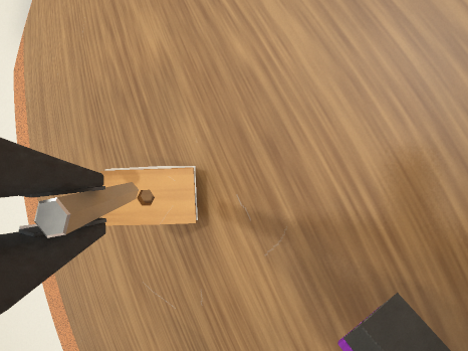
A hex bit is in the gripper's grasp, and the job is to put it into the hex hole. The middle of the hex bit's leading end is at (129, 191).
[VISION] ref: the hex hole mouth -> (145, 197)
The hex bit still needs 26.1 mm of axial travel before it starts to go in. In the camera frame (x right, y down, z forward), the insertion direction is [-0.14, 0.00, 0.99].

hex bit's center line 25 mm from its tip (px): (114, 196)
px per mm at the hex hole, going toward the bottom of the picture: 2.1
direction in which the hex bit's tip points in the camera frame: [-0.16, 0.04, 0.99]
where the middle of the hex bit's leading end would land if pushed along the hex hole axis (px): (141, 185)
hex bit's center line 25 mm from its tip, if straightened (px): (113, 199)
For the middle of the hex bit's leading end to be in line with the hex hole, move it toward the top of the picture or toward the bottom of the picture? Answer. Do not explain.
down
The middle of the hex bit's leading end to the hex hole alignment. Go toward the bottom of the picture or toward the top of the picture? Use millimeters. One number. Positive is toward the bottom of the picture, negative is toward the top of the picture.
5.6
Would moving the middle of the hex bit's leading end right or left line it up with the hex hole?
right
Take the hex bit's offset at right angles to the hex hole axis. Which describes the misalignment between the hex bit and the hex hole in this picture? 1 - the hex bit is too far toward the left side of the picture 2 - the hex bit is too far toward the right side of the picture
1
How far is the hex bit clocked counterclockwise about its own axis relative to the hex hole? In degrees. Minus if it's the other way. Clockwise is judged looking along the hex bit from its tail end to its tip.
10
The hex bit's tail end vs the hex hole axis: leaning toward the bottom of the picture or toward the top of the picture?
up
